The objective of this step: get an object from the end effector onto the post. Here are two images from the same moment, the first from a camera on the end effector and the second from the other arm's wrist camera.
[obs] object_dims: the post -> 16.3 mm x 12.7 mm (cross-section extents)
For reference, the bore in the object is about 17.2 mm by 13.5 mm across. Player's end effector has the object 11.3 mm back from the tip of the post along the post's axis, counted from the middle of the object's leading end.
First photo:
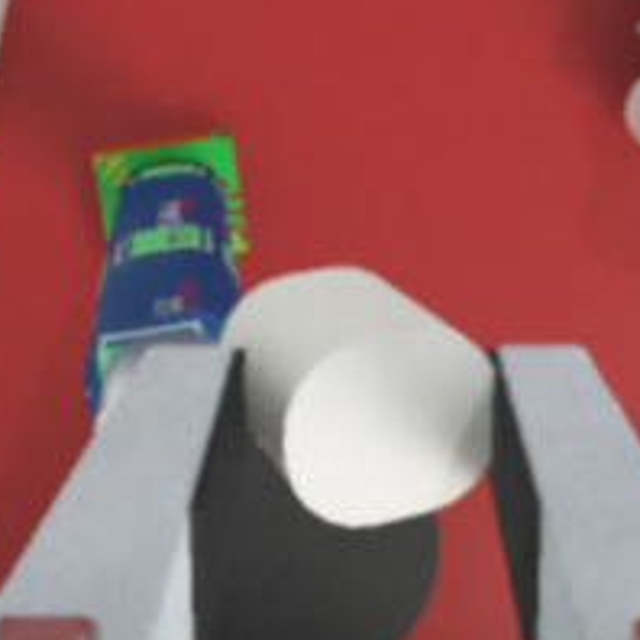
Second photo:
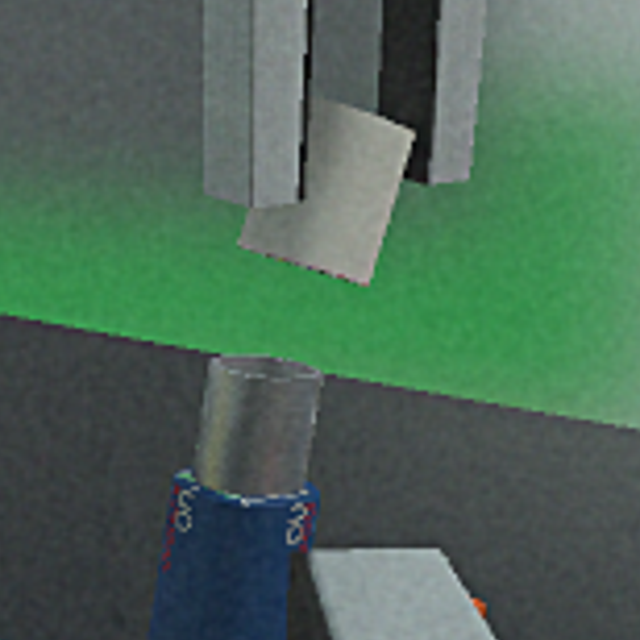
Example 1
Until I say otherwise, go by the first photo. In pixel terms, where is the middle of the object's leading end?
(314, 349)
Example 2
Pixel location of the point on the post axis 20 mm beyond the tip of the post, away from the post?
(168, 515)
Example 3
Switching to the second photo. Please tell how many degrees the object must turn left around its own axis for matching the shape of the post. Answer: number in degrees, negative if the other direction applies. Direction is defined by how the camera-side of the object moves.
-3.0
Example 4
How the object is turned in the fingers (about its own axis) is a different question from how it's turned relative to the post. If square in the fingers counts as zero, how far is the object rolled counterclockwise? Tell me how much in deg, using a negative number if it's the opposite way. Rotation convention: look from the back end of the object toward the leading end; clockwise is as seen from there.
4.5
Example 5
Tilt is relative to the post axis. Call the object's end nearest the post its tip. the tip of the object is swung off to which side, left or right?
left
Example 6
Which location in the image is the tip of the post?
(266, 366)
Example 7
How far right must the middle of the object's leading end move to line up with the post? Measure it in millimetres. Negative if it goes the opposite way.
-2.8
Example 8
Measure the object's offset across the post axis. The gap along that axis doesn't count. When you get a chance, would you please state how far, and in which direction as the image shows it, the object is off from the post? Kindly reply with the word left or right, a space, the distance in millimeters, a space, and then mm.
right 2.8 mm
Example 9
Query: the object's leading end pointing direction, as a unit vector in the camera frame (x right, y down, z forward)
[-0.30, 0.96, 0.01]
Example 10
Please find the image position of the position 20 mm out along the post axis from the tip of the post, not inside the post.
(289, 222)
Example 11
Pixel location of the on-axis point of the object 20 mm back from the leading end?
(343, 134)
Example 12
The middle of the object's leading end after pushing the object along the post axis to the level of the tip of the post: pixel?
(290, 342)
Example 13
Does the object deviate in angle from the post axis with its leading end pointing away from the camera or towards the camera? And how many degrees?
towards, 8.9 degrees
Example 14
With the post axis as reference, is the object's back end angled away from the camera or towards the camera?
away
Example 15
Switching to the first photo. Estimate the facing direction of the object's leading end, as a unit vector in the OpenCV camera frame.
[-0.35, -0.15, 0.93]
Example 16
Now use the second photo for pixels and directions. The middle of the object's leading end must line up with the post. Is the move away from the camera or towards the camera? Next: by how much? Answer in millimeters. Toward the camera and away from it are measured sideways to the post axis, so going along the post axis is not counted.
towards, 20.2 mm
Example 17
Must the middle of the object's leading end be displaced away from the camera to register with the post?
no
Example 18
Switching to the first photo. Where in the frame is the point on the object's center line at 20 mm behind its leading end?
(382, 414)
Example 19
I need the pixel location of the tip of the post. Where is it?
(168, 434)
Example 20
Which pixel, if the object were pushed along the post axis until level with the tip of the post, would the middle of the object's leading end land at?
(303, 315)
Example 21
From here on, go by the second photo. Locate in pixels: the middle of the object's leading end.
(302, 266)
